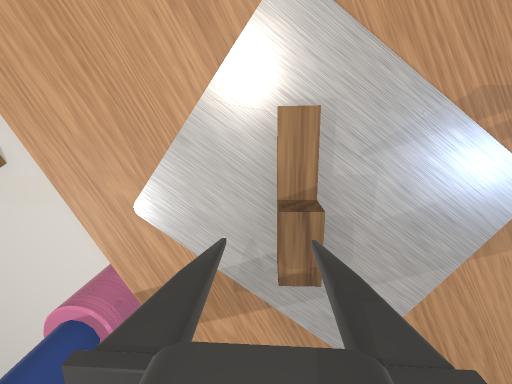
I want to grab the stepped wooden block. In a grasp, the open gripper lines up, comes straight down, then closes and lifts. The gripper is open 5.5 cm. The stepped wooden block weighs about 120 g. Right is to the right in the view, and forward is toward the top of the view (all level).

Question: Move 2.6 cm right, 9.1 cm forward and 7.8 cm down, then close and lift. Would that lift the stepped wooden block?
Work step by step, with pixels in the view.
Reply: Open fingertips: (268, 105) and (333, 105)
Their height above the table: 2.5 cm
Way in: clear.
Between the pads: nothing. They close 0.9 cm short of it.
Answer: No.

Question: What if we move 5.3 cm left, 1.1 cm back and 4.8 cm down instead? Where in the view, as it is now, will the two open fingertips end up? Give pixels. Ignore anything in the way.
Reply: (175, 227) and (238, 228)

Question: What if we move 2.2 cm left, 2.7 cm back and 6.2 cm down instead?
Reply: (215, 238) and (274, 239)

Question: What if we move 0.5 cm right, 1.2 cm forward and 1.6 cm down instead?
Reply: (236, 215) and (315, 216)

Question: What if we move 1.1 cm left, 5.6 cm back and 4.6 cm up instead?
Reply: (194, 374) and (299, 380)

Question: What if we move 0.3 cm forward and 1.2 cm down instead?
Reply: (229, 229) and (308, 231)

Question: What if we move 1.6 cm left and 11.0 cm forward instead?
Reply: (191, 56) and (291, 55)

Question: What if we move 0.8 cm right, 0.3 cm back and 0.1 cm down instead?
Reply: (239, 245) and (323, 247)

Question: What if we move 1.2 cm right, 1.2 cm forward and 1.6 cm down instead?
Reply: (246, 215) and (325, 216)
